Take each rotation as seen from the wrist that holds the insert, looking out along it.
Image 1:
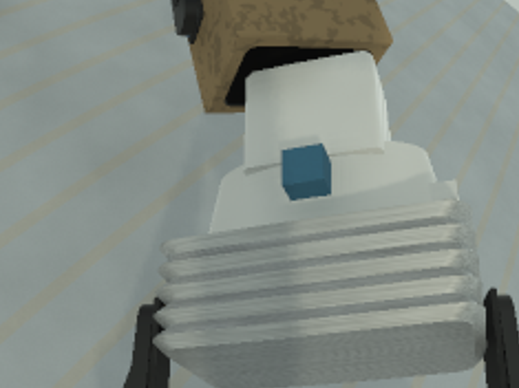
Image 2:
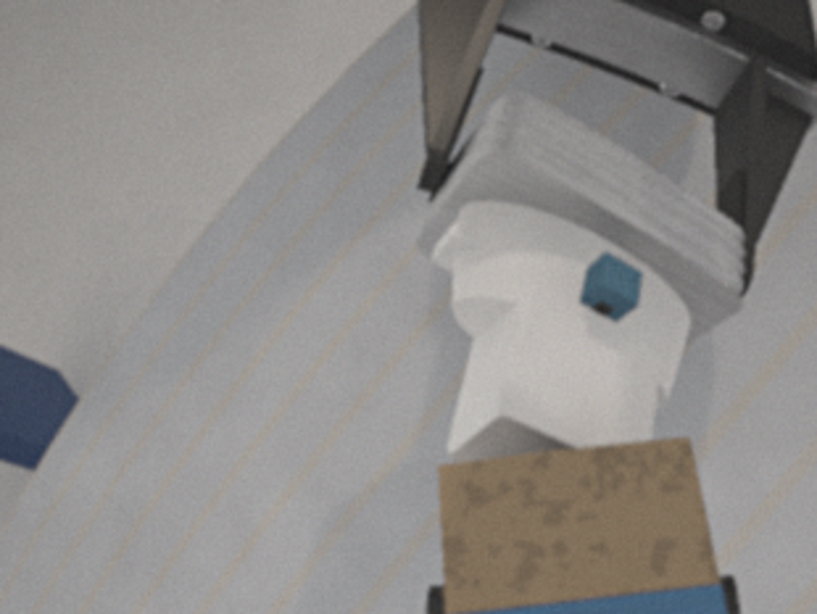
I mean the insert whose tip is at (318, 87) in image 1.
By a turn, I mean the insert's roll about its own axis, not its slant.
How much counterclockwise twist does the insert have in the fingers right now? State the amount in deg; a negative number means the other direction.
13
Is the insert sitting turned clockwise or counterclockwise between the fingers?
counterclockwise
